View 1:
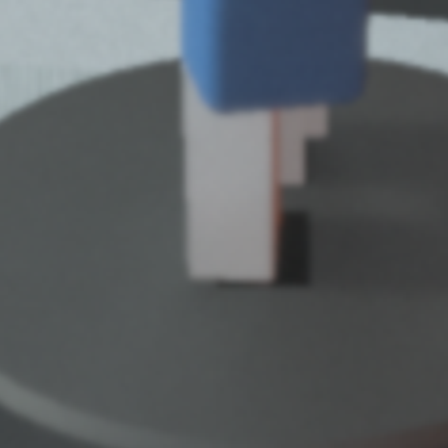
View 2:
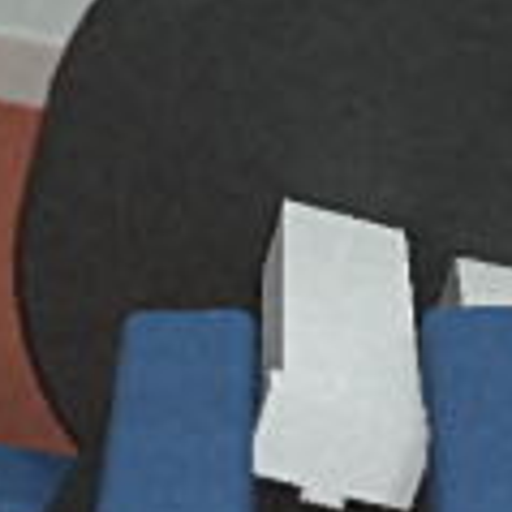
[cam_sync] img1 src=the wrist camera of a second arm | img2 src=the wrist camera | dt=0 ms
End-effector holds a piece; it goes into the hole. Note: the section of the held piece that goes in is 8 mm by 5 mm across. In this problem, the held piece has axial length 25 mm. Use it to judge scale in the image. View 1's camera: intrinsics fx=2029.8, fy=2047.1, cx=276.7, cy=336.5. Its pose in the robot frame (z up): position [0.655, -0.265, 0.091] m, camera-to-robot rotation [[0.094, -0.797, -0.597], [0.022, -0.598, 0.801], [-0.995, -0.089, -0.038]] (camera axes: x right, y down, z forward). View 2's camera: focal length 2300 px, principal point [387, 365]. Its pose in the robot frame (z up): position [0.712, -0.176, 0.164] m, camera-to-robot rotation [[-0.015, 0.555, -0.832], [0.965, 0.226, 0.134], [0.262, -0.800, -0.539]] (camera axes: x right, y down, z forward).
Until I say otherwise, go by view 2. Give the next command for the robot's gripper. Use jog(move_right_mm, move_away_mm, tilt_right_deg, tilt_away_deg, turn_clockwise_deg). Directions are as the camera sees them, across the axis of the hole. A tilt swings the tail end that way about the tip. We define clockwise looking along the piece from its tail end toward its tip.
jog(-0.3, 1.8, 0, 0, -3)
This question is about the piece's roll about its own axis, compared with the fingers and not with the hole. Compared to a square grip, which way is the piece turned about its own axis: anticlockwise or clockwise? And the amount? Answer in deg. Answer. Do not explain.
clockwise, 17°
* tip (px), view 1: [235, 246]
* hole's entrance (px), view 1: [264, 247]
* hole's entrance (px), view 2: [330, 271]
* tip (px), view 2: [333, 247]
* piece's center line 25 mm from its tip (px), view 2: [340, 446]
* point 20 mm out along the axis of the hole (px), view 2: [334, 427]
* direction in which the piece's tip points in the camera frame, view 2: [-0.04, -0.48, 0.87]
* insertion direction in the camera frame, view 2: [-0.04, -0.48, 0.87]
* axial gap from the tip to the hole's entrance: 0 mm
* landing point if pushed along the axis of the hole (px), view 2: [333, 246]
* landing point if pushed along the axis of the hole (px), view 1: [235, 248]
